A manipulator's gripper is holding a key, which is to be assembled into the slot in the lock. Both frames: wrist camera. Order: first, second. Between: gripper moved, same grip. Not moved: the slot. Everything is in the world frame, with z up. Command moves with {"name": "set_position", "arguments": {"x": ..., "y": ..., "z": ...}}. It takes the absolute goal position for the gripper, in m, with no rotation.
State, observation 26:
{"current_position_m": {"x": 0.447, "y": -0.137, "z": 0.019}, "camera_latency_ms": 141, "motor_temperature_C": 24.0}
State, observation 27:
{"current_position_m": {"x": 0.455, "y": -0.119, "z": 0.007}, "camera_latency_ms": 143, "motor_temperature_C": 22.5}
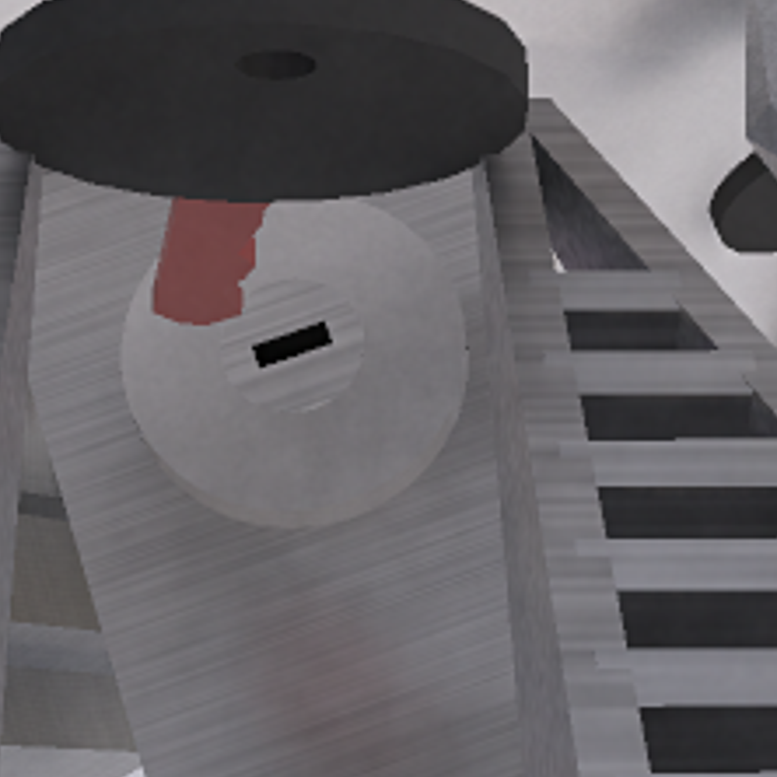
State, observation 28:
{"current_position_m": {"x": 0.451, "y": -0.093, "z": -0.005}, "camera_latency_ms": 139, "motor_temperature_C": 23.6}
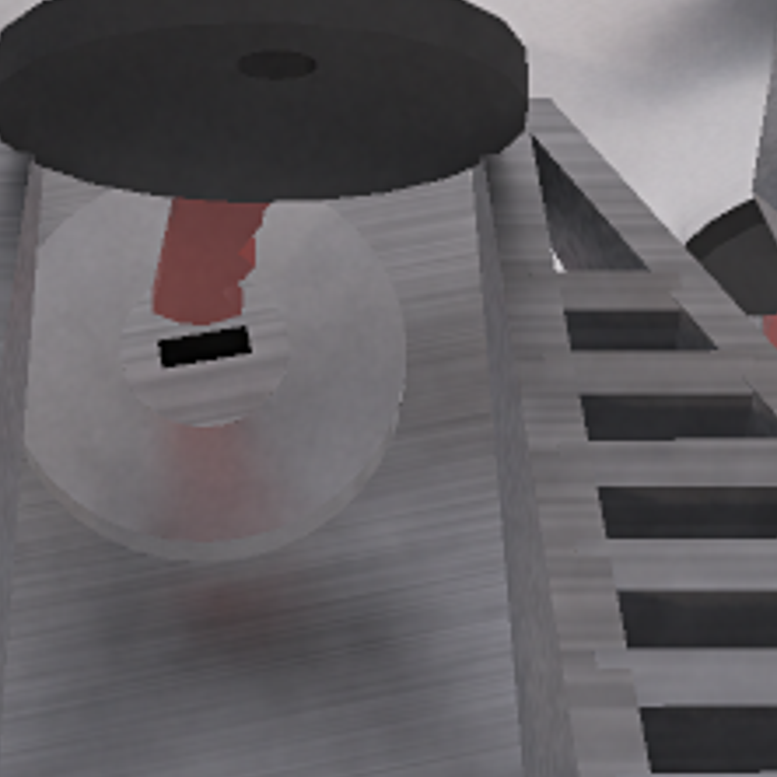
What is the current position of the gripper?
{"x": 0.451, "y": -0.093, "z": -0.005}
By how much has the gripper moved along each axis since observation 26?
{"x": 0.004, "y": 0.044, "z": -0.024}
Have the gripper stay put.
{"name": "set_position", "arguments": {"x": 0.451, "y": -0.093, "z": -0.005}}
